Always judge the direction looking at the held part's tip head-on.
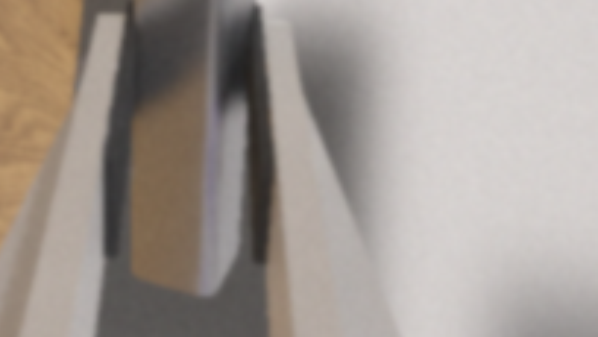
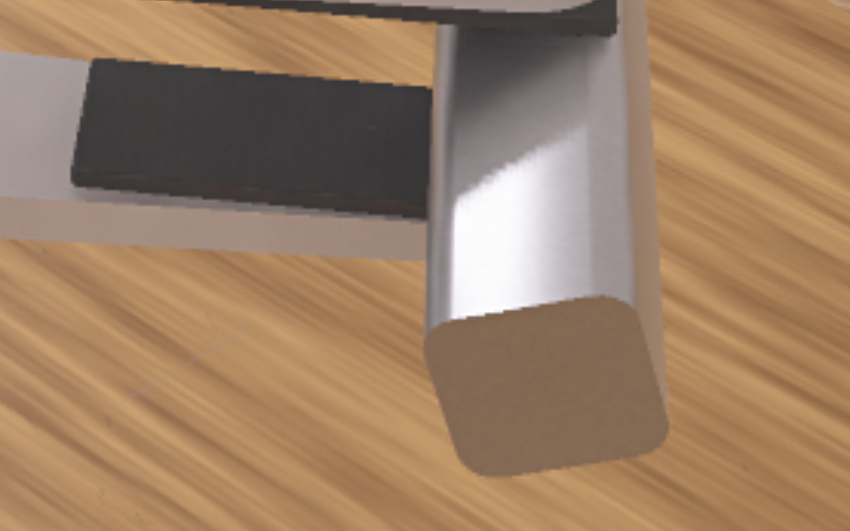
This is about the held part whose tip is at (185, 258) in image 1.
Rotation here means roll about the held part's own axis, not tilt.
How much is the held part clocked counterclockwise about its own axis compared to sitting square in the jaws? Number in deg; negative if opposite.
20
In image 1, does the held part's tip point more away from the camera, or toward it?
away
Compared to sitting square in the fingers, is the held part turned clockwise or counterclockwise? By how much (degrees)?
counterclockwise, 20°
